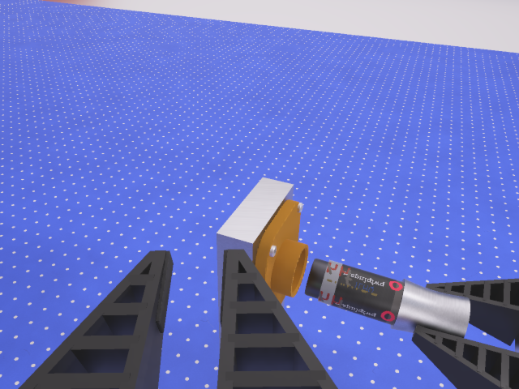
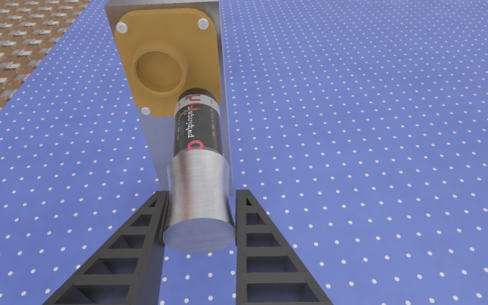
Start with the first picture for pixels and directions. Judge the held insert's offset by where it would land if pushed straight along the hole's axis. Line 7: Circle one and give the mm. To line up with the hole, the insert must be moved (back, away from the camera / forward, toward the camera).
Forward, toward the camera, 23.7 mm
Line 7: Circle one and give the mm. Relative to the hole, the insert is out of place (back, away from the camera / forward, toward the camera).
Back, away from the camera, 23.7 mm
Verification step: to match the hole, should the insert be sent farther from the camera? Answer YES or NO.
NO
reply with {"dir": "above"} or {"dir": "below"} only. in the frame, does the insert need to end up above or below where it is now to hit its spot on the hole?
{"dir": "above"}
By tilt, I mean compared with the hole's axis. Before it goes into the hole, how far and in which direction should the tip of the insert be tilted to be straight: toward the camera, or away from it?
6° away from the camera
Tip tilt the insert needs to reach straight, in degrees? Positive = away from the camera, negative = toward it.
+6°
